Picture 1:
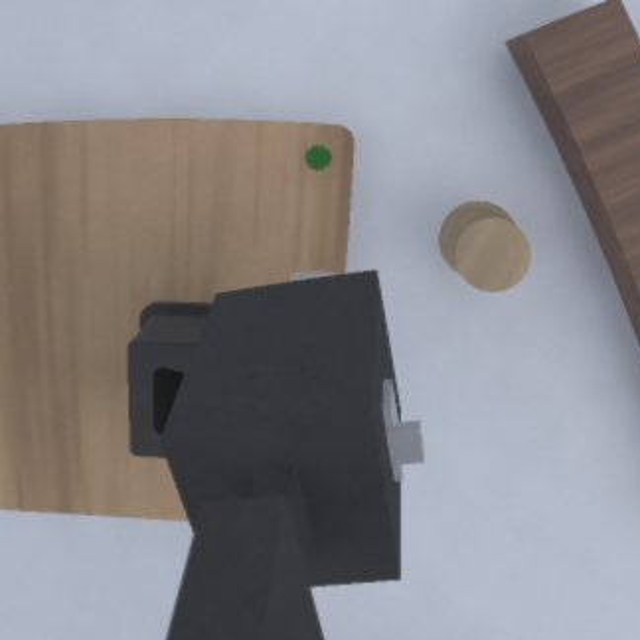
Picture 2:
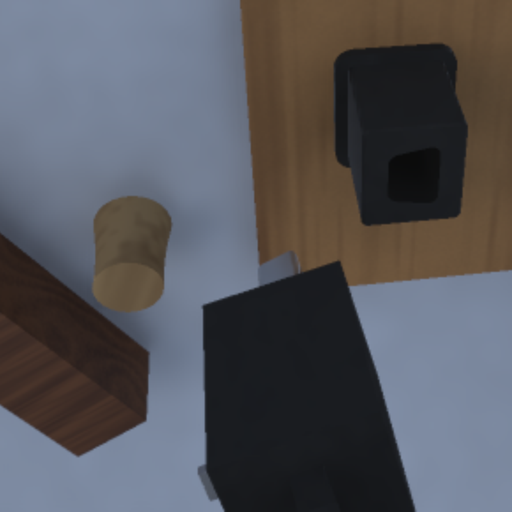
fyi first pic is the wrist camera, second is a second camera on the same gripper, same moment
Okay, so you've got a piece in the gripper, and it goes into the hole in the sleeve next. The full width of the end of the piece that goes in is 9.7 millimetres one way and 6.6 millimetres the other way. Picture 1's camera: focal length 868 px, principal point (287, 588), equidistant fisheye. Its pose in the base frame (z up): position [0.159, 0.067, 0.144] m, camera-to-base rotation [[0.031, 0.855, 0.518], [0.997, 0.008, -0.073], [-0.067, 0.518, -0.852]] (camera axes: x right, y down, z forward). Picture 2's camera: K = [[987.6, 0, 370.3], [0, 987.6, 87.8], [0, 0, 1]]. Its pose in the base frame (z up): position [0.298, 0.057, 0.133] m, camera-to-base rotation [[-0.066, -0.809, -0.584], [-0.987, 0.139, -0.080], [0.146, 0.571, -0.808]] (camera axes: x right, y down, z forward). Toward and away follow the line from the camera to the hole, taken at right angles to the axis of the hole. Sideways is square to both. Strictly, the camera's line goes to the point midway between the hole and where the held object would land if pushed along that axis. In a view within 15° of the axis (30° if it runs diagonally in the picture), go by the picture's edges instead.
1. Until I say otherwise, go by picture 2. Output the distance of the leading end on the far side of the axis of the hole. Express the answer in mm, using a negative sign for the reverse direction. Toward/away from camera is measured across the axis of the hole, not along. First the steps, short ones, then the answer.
Picture 2: leading end at (282, 279), hole at (413, 177)
Picture 1: leading end at (320, 298), hole at (178, 402)
Let g be the gap along the axis, d the offset away from picture 2's camera, and s the offset to the right in picture 2
s ≈ -22.4 mm
In picture 2 it looks 9.8 mm out along the axis: 0.67 g + 0.74 d + 0.08 s = 9.8
In picture 1 it looks -22.6 mm out along the axis: 0.37 g - 0.76 d + 0.53 s = -22.6
Solving: g = 1.1 mm, d = 14.7 mm
=> 14.7
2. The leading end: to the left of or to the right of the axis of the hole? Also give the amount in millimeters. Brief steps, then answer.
Leading end at (282, 279), hole at (413, 177)
Gap along the axis ≈ 1.3 mm
Pushed straight in, it lands at (282, 273)
Its miss has a component of 146.7 px left
Scale that way ≈ 6.54 px/mm
Offset = 146.7 / 6.54 = 22.4 mm
=> 22.4 mm left
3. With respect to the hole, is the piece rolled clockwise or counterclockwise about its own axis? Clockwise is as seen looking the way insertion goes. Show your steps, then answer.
Across its leading end, its midline runs from (263, 286) to (302, 273)
Matched to the hole, that would run from (262, 282) to (302, 277)
So it's rolled about 14° counterclockwise
=> Counterclockwise
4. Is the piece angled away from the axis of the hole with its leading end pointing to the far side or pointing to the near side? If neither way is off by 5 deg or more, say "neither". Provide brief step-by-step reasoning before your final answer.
If it were straight, the piece would be seen about 46° from end-on
It's seen about 32° from end-on
Its back end leans 46 - 32 = 14° to the near side, so its leading end points to the far side
=> Far side
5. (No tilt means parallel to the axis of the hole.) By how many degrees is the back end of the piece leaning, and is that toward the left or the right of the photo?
3°, toward the right.
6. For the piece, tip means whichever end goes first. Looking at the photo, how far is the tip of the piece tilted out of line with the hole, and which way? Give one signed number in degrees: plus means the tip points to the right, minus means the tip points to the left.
-3°
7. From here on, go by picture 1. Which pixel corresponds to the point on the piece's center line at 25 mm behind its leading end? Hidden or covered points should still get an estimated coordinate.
(305, 390)
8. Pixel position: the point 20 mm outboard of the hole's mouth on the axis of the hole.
(150, 453)
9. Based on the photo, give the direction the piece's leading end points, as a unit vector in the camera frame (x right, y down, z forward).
[0.10, -0.70, 0.70]
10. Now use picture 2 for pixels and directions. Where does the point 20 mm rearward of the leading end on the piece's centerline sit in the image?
(295, 358)
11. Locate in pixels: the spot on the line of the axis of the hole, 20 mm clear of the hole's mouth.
(441, 274)
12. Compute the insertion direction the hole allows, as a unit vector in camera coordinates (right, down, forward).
[-0.15, -0.57, 0.81]
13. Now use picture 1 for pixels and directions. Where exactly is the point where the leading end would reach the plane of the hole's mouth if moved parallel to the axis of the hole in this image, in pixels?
(320, 296)
